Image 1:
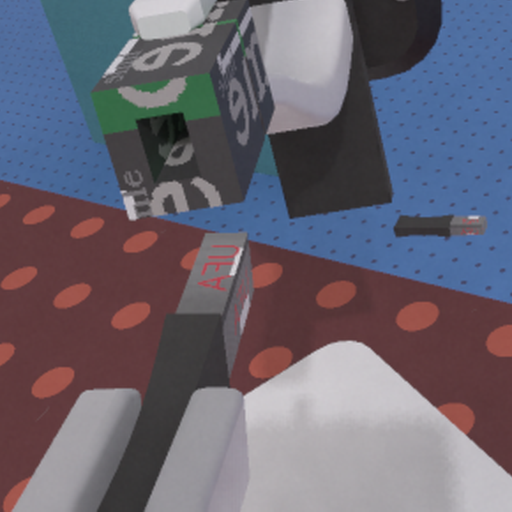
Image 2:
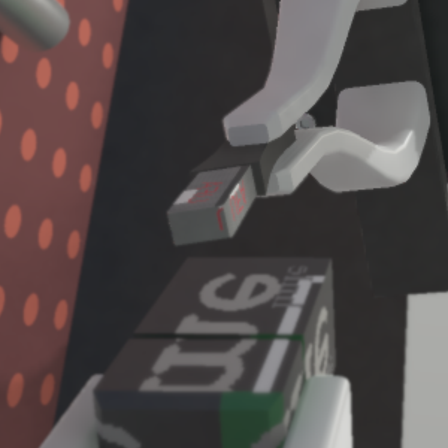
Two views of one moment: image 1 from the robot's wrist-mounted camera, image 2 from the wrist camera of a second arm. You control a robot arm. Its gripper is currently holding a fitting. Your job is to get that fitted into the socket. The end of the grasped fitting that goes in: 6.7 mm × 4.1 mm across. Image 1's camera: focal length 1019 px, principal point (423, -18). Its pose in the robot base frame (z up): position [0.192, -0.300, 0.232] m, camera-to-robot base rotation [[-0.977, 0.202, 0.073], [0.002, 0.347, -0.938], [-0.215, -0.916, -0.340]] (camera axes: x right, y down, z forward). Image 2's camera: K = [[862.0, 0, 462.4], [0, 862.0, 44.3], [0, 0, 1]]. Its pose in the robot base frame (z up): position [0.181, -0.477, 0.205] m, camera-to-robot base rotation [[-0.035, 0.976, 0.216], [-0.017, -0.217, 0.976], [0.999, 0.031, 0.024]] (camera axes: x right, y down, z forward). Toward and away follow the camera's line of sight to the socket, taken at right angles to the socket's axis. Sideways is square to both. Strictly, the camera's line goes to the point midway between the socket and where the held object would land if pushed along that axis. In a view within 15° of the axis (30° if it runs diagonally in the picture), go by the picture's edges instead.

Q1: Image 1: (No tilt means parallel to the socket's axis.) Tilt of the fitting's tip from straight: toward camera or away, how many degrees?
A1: Toward, 3°
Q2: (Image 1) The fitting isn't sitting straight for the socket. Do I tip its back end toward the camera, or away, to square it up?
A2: Toward
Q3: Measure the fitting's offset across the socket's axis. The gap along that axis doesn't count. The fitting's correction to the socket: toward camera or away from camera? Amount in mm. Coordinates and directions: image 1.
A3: Toward camera, 4.2 mm.
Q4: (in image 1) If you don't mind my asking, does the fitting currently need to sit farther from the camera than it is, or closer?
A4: closer
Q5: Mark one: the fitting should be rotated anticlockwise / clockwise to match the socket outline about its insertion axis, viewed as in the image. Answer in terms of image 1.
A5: anticlockwise
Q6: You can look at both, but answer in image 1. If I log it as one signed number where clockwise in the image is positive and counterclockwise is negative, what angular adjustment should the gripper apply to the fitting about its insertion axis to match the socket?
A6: -9°
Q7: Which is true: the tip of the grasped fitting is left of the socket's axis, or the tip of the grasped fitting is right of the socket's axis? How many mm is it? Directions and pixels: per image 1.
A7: right, 10.1 mm
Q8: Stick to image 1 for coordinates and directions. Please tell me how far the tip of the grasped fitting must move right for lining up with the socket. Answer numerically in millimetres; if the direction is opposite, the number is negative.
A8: -10.1
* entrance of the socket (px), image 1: (168, 148)
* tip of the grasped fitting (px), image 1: (230, 260)
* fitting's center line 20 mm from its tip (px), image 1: (181, 412)
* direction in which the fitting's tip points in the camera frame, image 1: [0.02, -0.36, 0.93]
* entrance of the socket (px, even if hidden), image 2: (262, 312)
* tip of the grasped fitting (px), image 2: (198, 225)
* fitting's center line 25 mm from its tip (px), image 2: (247, 155)
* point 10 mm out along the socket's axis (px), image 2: (283, 268)
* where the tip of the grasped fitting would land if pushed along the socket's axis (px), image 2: (173, 259)
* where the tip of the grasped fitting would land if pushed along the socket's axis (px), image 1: (245, 214)
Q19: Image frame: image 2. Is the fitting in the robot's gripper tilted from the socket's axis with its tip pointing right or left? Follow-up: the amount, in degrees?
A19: right, 1 deg
